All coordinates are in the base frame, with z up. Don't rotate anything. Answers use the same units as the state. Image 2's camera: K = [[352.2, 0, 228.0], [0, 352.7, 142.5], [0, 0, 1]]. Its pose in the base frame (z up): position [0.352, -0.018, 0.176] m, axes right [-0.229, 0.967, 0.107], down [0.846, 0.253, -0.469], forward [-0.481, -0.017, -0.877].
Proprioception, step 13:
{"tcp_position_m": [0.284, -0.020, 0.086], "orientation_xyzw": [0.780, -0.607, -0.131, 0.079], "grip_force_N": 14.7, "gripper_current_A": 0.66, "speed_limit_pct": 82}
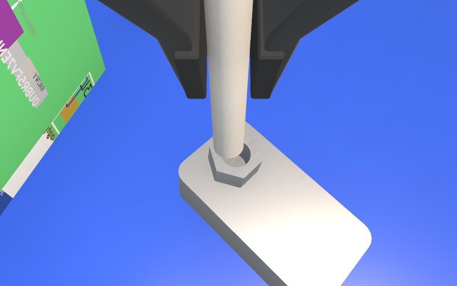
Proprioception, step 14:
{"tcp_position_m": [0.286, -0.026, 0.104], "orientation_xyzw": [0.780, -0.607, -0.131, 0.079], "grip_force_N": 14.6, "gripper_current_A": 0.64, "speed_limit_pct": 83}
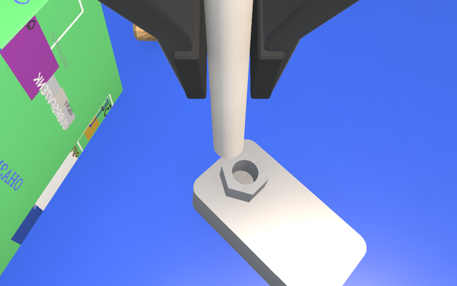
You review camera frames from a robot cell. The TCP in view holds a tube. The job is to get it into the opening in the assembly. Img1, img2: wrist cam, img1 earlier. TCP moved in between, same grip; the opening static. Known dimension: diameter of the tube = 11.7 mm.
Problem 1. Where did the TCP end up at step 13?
[0.284, -0.020, 0.086]
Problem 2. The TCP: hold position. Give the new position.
[0.286, -0.026, 0.104]
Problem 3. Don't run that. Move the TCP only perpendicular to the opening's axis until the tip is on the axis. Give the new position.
[0.284, -0.016, 0.104]
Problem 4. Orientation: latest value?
[0.780, -0.607, -0.131, 0.079]
